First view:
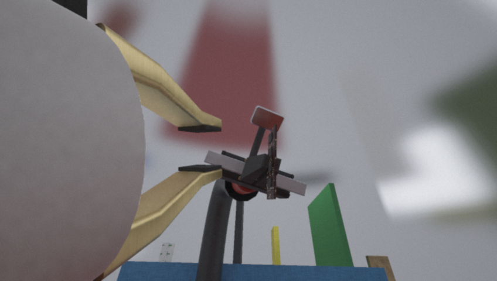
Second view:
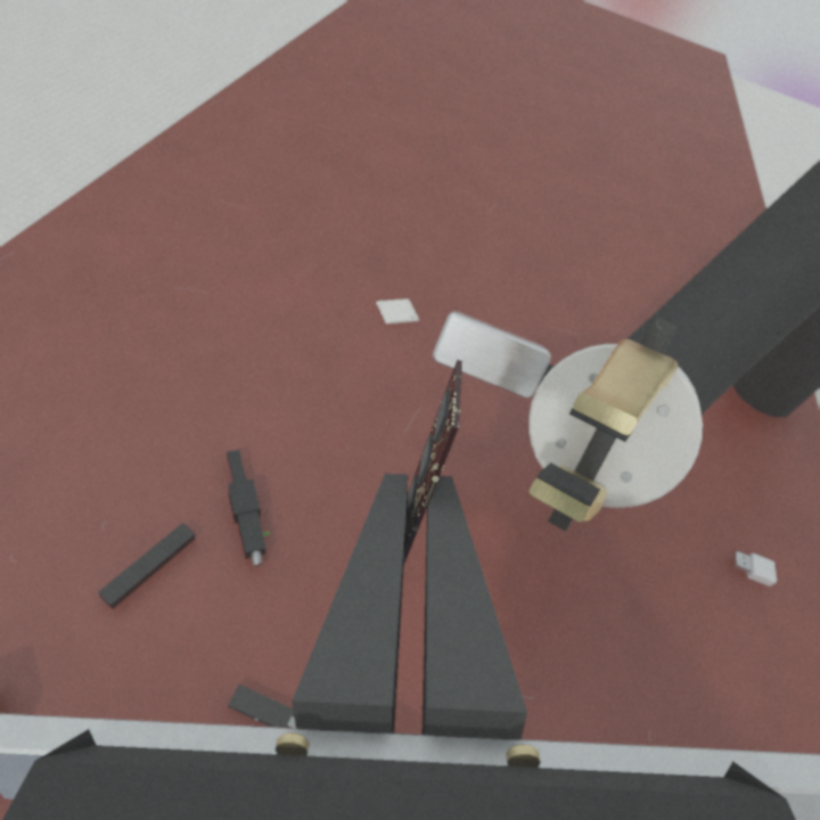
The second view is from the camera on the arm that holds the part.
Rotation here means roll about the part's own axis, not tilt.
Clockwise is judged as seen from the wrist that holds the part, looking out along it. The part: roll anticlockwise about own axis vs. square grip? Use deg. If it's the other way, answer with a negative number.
-14.5
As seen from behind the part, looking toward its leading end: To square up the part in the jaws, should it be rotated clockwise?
No
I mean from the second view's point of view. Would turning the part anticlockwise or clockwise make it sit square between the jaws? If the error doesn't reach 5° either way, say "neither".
Anticlockwise
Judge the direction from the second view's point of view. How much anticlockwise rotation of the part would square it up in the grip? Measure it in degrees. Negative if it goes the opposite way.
14.5
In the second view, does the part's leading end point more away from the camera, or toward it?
Away
